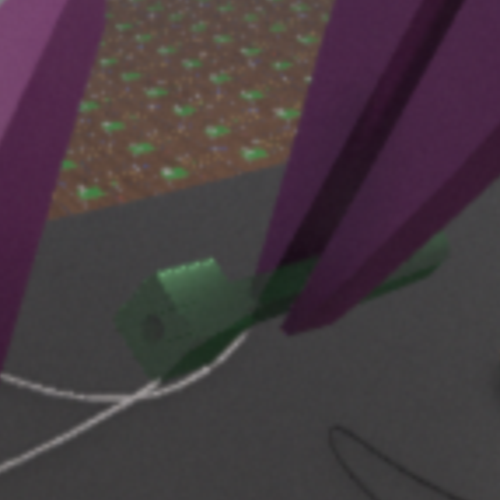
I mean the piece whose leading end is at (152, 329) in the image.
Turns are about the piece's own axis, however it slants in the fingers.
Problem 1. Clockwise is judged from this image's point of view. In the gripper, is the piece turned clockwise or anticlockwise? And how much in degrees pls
Clockwise, 11.5°
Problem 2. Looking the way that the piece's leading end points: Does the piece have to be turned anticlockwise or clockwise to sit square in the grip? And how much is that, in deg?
Clockwise, 11.5°
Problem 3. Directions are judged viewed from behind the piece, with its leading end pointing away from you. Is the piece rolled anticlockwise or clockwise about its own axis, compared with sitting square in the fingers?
Anticlockwise
